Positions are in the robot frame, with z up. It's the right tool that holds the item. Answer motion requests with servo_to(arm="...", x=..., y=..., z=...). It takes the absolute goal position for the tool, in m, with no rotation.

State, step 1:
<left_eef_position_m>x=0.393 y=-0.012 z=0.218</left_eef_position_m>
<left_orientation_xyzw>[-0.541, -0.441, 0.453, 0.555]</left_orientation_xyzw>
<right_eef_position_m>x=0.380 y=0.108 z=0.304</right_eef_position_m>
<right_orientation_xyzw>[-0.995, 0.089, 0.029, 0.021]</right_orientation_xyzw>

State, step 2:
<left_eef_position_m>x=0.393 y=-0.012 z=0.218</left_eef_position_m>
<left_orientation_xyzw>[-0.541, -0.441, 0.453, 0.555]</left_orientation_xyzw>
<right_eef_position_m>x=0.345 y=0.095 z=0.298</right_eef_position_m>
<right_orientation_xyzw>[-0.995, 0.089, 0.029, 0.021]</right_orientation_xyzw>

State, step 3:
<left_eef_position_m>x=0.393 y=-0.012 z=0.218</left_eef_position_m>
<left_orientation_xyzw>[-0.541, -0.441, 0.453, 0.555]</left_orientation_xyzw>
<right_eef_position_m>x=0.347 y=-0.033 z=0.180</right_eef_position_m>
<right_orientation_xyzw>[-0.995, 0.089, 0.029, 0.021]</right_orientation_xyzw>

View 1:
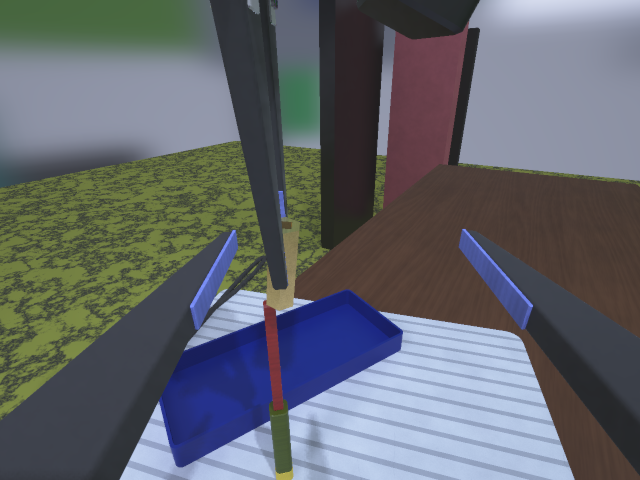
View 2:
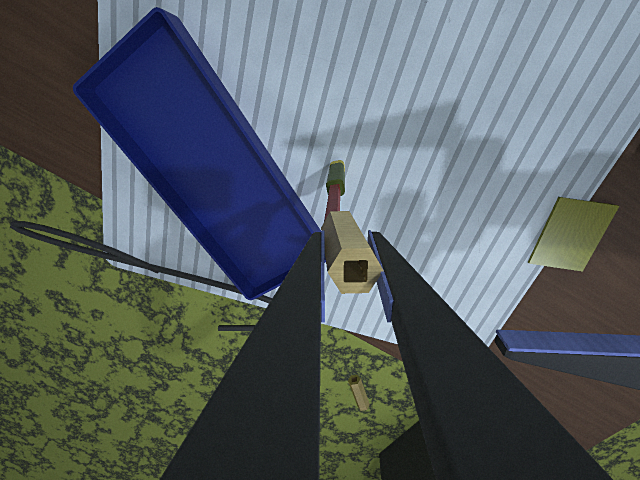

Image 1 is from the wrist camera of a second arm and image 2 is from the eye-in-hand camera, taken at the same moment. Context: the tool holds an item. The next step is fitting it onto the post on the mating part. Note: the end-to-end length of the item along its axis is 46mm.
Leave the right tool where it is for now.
servo_to(arm="right", x=0.347, y=-0.033, z=0.180)

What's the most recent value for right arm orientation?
[-0.995, 0.089, 0.029, 0.021]

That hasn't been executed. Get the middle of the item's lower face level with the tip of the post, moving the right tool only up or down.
servo_to(arm="right", x=0.347, y=-0.033, z=0.177)
